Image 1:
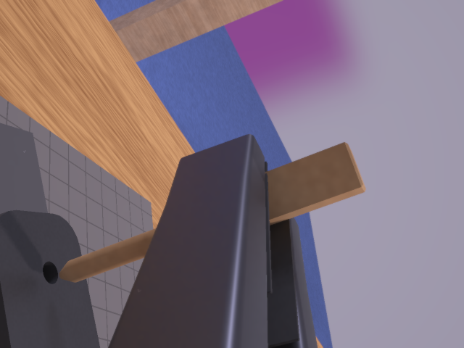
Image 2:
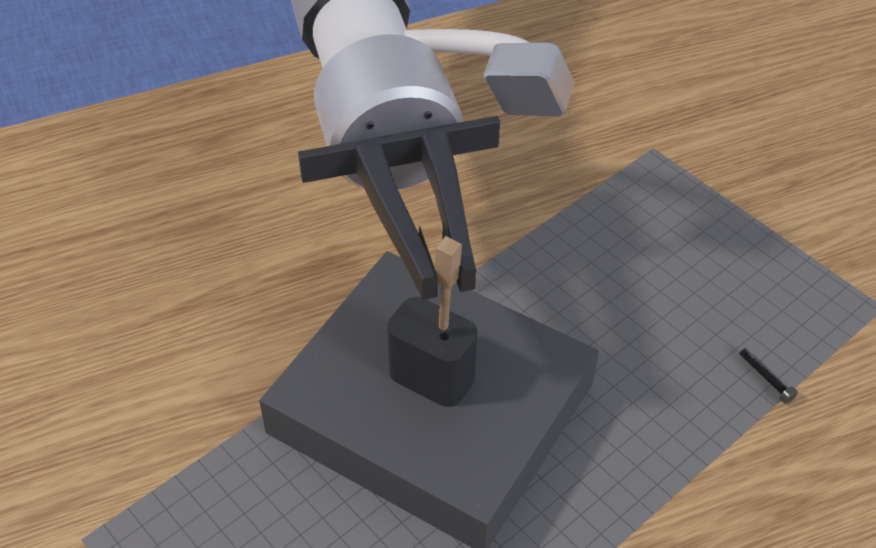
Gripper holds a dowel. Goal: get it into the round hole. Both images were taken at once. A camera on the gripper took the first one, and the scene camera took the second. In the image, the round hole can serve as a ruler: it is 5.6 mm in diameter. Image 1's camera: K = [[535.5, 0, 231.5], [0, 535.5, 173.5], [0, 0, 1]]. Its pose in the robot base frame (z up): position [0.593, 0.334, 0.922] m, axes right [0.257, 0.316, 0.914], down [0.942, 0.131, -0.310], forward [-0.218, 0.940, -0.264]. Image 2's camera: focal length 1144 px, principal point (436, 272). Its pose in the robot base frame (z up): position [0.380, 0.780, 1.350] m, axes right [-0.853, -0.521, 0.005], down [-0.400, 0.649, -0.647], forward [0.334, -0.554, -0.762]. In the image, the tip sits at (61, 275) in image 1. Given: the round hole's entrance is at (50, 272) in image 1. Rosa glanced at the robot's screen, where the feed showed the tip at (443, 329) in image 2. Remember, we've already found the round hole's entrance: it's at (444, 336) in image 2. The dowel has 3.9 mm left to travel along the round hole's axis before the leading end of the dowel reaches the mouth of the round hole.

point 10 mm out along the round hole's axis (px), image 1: (85, 261)
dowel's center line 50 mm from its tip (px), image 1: (253, 205)
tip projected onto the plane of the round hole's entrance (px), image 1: (48, 279)
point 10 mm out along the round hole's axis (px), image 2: (444, 325)
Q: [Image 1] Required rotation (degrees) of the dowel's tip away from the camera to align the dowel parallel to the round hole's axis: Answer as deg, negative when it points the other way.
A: 1
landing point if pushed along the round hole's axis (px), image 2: (443, 333)
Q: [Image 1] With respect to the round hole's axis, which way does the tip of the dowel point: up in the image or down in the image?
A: down
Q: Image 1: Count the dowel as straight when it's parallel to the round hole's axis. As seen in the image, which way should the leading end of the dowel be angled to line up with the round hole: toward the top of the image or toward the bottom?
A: top
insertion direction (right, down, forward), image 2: [-0.01, 0.65, 0.76]
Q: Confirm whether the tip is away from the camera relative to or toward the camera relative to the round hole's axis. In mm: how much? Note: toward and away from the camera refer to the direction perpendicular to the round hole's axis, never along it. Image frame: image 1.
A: toward, 1.6 mm
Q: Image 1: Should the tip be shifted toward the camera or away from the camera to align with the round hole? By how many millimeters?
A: away, 1.6 mm
